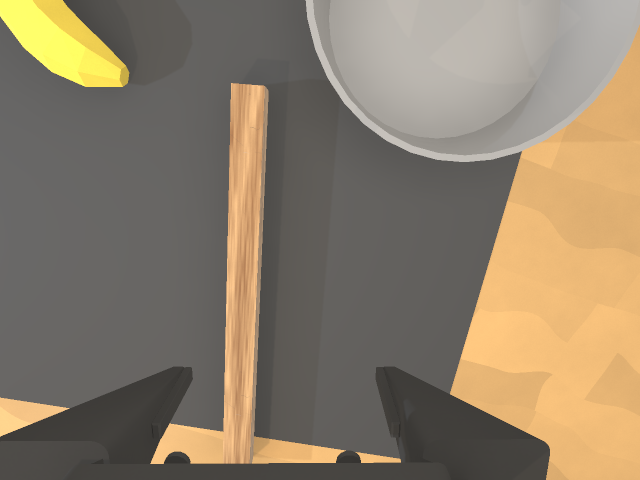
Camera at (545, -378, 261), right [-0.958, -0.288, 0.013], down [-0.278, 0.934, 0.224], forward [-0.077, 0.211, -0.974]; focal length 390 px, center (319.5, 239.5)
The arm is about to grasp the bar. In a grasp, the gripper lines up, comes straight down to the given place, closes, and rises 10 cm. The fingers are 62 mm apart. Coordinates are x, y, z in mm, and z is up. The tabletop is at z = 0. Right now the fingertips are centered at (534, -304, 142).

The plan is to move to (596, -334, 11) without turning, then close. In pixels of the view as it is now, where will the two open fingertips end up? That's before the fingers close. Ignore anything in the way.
(170, 193) and (267, 193)

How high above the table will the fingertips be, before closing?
11 mm

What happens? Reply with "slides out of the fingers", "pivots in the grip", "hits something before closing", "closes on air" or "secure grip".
secure grip

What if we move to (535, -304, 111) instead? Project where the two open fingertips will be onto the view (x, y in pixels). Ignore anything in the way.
(212, 330) and (360, 330)

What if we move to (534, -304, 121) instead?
(209, 343) and (367, 342)

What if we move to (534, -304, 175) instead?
(153, 444) and (394, 443)

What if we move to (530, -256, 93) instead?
(208, 404) and (335, 404)

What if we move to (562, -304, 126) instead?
(130, 330) and (297, 330)

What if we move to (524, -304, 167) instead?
(199, 432) and (421, 431)

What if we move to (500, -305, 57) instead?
(298, 301) and (409, 302)
